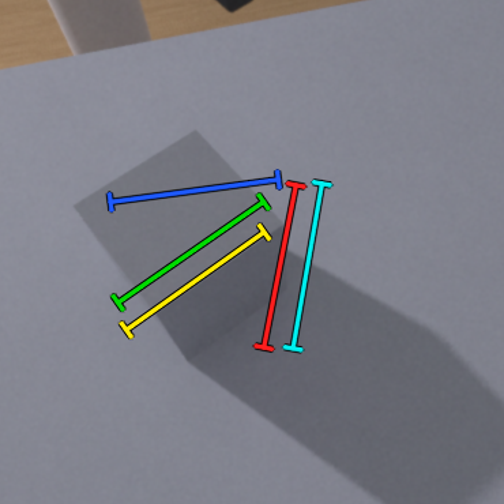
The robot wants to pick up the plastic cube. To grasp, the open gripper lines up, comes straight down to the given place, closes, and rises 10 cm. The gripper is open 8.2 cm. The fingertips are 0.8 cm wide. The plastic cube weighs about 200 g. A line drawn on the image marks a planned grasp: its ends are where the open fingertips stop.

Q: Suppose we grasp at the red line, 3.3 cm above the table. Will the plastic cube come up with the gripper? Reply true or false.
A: false
